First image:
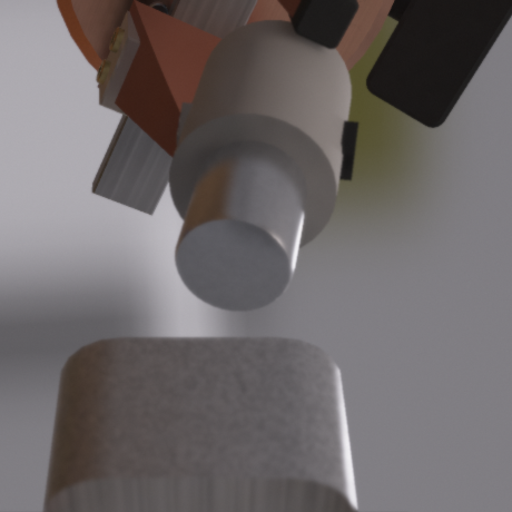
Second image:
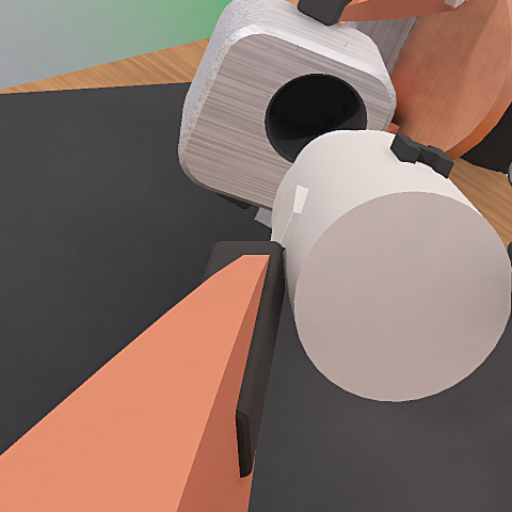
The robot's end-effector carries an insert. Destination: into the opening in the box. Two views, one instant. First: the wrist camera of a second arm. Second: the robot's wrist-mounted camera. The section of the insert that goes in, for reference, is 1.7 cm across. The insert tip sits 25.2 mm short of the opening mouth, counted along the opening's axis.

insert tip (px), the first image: (232, 267)
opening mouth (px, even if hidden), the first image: (228, 407)
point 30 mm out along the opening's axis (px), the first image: (224, 256)
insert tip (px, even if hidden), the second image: (342, 180)
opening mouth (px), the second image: (316, 121)
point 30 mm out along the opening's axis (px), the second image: (330, 194)
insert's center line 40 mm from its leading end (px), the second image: (391, 270)
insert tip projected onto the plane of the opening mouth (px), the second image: (328, 120)
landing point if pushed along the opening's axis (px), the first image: (237, 396)

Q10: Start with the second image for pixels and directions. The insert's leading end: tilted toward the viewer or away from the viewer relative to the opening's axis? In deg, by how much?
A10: away, 8.7°

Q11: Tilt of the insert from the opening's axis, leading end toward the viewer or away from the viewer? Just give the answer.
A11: away

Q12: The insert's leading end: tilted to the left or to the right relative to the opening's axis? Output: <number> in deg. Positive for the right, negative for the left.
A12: -4.8

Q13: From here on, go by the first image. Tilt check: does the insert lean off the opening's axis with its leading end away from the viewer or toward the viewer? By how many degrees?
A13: toward, 1.4°
